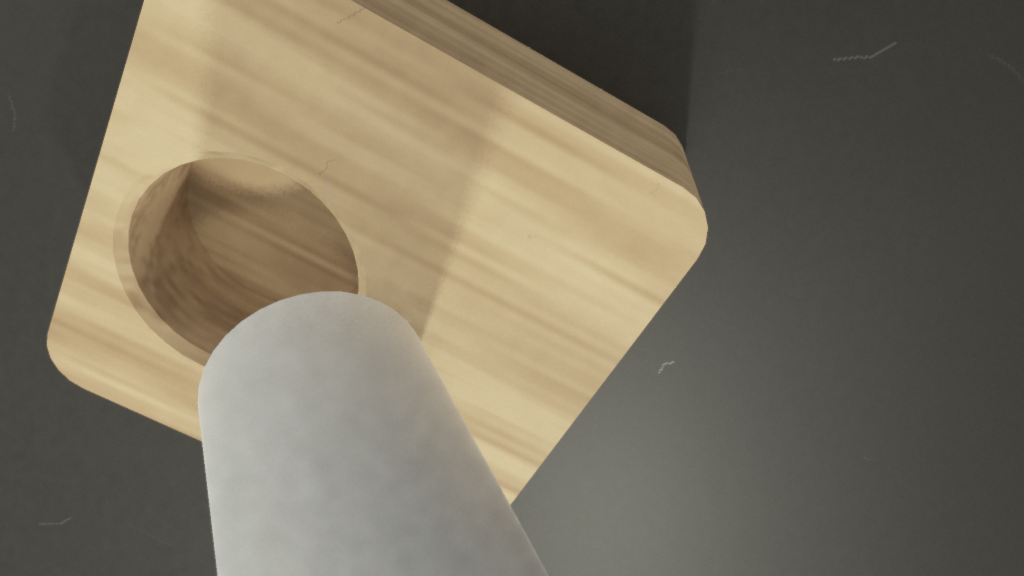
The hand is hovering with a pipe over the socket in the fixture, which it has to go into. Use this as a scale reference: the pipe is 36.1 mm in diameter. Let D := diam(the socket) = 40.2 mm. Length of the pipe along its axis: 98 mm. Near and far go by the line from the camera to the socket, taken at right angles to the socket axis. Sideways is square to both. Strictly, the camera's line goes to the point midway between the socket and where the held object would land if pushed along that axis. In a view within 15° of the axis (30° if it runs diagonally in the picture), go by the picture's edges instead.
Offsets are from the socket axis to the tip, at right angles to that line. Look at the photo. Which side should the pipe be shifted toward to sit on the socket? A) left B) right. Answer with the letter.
A
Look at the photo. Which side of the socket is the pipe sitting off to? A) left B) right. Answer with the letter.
B
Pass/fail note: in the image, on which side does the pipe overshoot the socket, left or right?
Right
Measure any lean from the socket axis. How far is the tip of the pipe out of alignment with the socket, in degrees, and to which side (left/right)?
23 degrees, left
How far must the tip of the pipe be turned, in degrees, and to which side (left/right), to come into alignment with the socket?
23 degrees, right
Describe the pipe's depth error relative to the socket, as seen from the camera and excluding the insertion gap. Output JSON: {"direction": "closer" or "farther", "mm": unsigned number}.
{"direction": "farther", "mm": 1.5}
